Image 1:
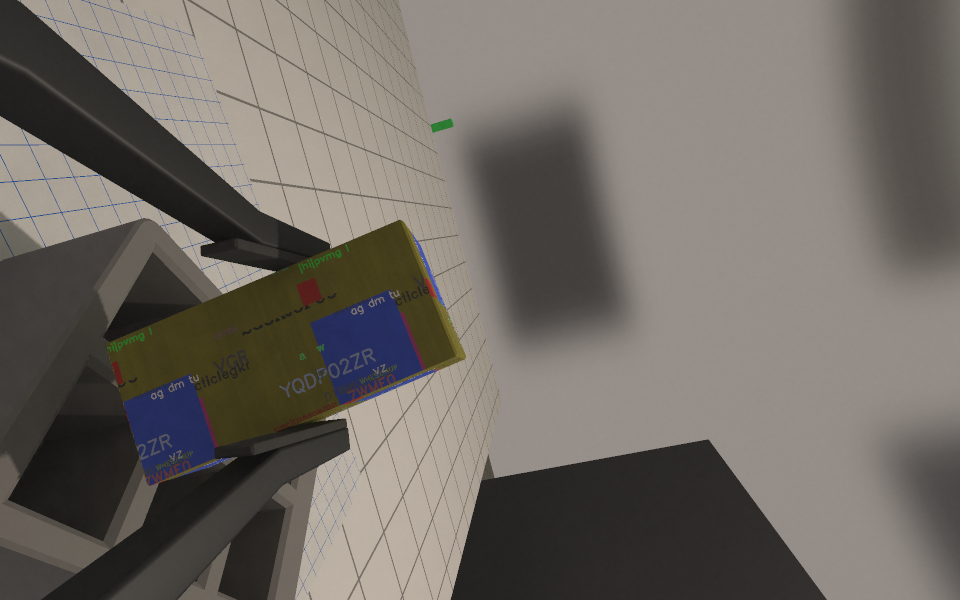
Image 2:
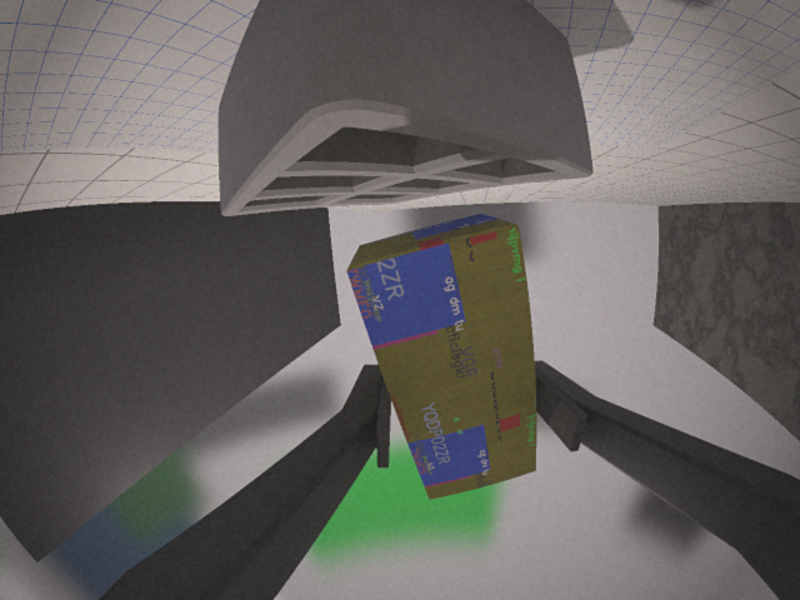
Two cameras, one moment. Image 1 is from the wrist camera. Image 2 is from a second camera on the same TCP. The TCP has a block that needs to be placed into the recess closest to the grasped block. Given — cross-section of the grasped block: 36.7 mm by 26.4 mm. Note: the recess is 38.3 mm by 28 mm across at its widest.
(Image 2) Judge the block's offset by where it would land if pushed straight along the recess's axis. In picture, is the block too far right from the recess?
Yes
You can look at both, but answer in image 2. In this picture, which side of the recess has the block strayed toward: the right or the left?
It has strayed toward the right.
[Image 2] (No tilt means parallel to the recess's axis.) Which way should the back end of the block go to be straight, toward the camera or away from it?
Toward the camera, by 8.3°.
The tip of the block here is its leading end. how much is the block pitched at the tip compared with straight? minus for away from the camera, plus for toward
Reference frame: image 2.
+8.3°
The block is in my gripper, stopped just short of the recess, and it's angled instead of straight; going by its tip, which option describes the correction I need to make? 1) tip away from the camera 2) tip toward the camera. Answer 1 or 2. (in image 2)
1
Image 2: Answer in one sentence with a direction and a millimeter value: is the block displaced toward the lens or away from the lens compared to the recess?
It is displaced 1 mm away from the lens.
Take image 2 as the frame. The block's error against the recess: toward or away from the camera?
Away
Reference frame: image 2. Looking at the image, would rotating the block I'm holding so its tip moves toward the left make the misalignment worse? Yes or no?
Yes
